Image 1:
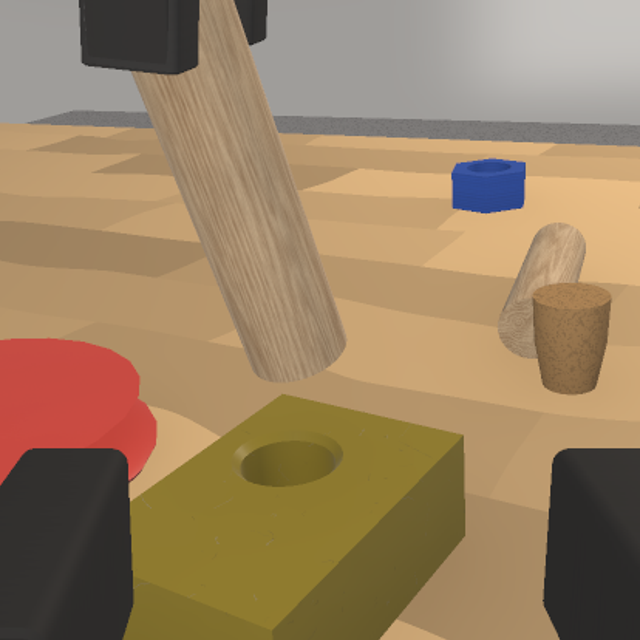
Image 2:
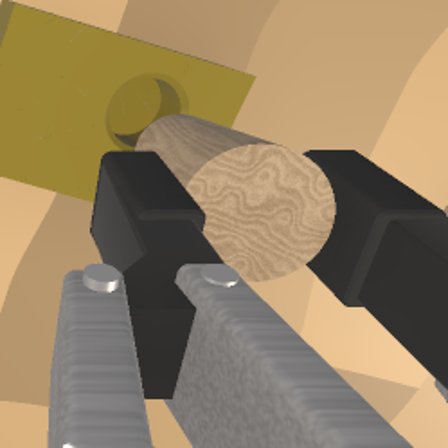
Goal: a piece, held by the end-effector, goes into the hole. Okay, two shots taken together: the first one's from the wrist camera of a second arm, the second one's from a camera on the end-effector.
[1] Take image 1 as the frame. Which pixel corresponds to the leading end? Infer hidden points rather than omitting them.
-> [298, 350]
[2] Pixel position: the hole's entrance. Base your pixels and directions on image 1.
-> [287, 456]
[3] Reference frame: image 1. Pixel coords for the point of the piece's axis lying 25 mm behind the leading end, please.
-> [265, 260]
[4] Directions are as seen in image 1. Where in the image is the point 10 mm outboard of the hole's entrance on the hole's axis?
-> [283, 420]
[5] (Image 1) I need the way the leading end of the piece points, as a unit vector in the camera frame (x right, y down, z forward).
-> [0.30, 0.81, 0.51]
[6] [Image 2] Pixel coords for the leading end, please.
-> [176, 153]
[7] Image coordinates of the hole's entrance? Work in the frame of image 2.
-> [147, 114]
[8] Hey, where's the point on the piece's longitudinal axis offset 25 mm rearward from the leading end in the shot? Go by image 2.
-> [189, 163]
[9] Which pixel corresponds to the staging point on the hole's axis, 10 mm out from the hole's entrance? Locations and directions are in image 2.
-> [157, 121]
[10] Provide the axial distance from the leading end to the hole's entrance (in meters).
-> 0.0288
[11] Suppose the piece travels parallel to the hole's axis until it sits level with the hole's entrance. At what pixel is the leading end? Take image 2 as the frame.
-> [143, 130]
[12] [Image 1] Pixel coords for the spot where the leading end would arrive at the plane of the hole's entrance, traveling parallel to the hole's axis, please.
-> [307, 459]
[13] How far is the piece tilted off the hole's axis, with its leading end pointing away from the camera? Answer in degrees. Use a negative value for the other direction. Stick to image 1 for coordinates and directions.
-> 10.6
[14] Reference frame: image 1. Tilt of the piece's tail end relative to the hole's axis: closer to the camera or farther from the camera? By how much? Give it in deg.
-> 10.6 degrees closer
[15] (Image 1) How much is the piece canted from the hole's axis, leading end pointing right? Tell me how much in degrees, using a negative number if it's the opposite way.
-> 13.2
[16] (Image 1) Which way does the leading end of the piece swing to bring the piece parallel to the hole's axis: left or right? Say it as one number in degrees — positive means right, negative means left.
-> -13.2
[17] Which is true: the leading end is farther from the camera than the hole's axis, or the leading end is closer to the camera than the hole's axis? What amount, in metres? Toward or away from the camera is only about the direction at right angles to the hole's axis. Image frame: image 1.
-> 0.0022 m closer
